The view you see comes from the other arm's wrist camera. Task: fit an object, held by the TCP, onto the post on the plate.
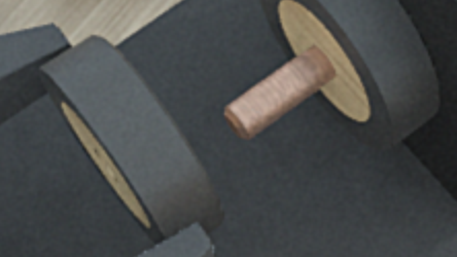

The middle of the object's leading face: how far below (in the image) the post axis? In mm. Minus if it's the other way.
-8.5
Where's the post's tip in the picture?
(232, 126)
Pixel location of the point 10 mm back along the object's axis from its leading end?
(121, 155)
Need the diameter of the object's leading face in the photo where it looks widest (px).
228 px
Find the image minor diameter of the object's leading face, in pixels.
32 px
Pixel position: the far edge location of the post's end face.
(230, 128)
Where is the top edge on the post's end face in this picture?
(224, 115)
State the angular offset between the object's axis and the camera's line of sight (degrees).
82°
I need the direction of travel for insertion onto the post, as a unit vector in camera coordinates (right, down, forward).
[0.77, -0.60, 0.22]
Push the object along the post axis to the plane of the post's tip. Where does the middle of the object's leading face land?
(207, 96)
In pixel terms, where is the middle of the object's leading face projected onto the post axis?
(185, 160)
